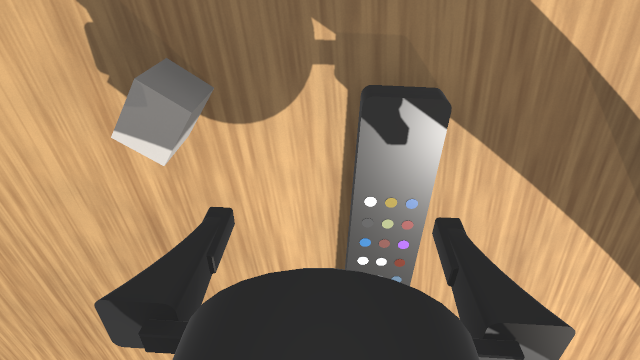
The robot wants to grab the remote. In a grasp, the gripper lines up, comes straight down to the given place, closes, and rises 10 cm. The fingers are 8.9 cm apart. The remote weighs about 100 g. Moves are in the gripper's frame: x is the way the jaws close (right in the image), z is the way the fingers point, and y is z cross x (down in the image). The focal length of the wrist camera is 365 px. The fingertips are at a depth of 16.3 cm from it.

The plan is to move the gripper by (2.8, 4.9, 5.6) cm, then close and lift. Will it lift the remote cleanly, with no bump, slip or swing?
Yes.

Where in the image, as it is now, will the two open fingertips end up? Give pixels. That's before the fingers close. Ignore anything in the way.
(307, 224) and (446, 230)

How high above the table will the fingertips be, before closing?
0.9 cm

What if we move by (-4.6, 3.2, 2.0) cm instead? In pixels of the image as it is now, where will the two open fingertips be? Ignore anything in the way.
(167, 235) and (329, 243)

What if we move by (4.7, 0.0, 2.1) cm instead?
(337, 193) and (521, 201)

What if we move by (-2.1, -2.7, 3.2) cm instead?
(202, 129) and (386, 136)

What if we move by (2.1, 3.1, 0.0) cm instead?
(283, 267) and (465, 276)

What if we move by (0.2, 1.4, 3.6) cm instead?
(257, 195) and (419, 202)

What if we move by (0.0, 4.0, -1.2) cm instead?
(237, 296) and (423, 306)
